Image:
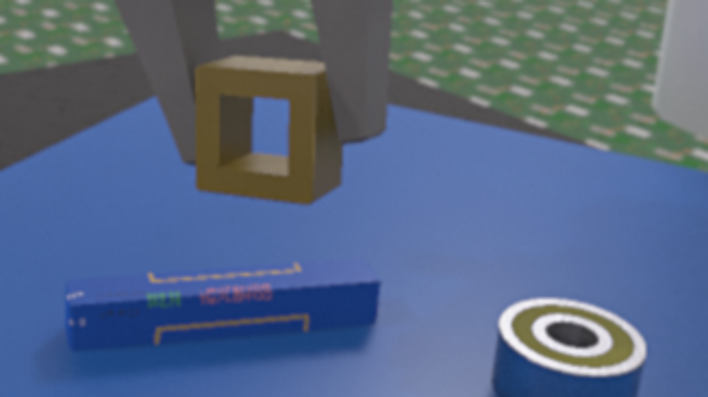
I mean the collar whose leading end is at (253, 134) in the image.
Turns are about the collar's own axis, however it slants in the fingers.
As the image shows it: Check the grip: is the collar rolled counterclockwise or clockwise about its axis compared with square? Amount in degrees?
13.0° clockwise
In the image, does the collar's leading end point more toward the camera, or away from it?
Toward
